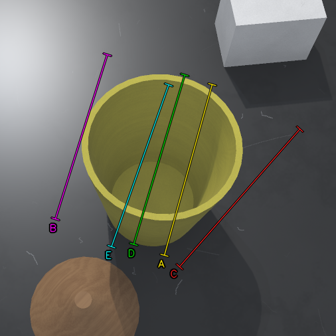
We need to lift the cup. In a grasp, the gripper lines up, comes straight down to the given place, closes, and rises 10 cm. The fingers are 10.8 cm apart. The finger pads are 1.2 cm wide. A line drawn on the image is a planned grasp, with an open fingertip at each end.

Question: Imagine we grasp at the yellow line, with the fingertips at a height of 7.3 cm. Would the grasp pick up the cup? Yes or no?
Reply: Yes
